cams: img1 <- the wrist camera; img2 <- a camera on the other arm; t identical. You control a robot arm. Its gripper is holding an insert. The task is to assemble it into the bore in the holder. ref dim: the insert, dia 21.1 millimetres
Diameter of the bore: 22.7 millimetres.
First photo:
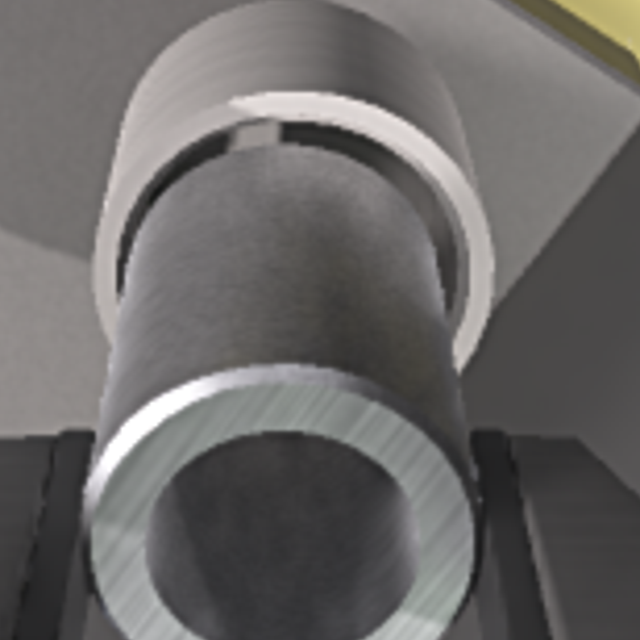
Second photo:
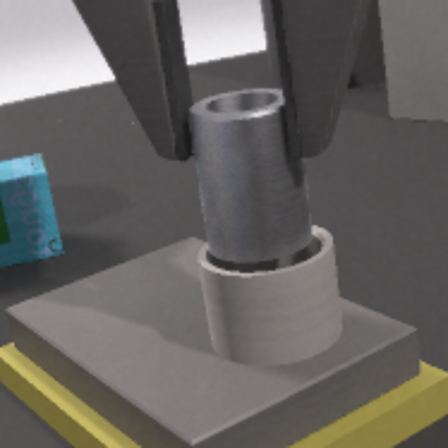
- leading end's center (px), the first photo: [282, 289]
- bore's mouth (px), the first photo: [293, 279]
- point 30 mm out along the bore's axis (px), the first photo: [296, 547]
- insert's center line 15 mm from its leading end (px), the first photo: [282, 407]
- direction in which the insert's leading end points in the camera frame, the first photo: [0.00, -0.38, 0.92]
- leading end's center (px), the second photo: [260, 240]
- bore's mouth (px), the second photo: [265, 247]
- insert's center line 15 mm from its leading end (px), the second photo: [250, 169]
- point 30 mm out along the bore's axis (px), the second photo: [245, 102]
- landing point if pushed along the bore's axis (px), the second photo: [261, 247]
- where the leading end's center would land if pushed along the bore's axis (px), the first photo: [282, 279]
